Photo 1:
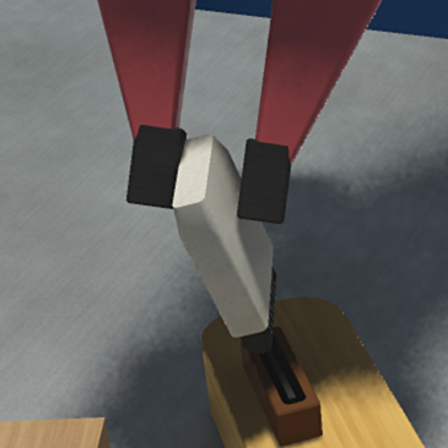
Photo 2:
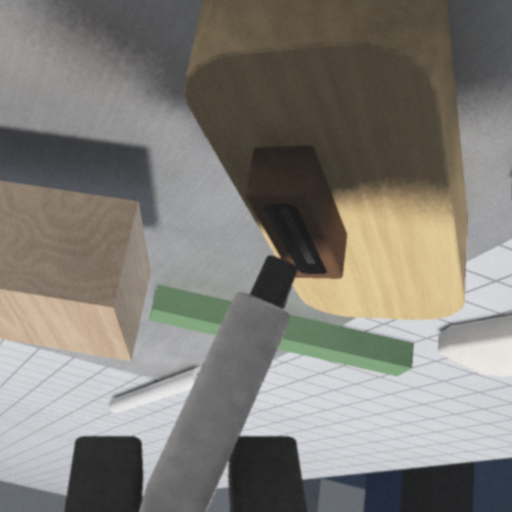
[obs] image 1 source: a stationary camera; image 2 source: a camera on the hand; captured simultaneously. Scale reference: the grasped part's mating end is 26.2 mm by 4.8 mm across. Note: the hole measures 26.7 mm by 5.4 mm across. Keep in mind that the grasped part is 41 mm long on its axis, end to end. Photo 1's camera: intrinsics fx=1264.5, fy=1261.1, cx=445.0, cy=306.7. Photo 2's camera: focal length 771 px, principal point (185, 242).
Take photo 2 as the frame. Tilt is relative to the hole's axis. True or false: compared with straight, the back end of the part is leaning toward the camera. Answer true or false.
false
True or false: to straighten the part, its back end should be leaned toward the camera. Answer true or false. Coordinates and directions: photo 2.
true
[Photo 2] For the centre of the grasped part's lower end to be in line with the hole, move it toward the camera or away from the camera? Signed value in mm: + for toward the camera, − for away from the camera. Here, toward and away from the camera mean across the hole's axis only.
-6.5
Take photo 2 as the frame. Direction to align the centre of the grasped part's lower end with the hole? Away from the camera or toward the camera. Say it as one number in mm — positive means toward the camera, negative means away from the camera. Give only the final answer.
-6.5
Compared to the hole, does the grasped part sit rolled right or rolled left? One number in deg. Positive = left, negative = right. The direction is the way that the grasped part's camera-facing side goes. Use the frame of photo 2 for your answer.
-20
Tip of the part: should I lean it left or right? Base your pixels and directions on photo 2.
Left.
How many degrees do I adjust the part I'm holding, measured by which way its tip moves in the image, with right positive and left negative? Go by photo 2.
-15°
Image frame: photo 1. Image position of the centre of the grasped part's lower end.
(264, 313)
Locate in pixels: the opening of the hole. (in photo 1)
(278, 367)
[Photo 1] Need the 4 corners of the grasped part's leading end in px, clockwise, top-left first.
(257, 277), (277, 272), (272, 351), (251, 356)
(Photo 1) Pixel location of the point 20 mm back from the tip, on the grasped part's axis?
(231, 246)
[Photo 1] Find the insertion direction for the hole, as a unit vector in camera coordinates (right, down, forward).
[0.00, 0.82, 0.58]
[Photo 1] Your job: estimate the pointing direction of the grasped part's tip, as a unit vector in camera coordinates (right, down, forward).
[0.25, 0.71, 0.66]
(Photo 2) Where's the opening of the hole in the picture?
(297, 241)
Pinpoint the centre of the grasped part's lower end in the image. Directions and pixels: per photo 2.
(277, 282)
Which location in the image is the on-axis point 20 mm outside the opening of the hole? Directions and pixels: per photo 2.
(282, 354)
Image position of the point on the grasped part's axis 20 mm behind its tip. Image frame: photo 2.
(224, 399)
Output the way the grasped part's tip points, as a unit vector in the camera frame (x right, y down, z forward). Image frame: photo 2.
[0.43, -0.87, 0.26]
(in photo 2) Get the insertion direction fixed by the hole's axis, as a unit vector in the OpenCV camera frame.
[0.18, -0.90, 0.41]
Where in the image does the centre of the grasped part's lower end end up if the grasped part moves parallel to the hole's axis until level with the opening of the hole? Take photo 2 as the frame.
(285, 222)
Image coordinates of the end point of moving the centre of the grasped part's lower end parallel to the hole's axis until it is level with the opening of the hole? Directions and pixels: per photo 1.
(268, 350)
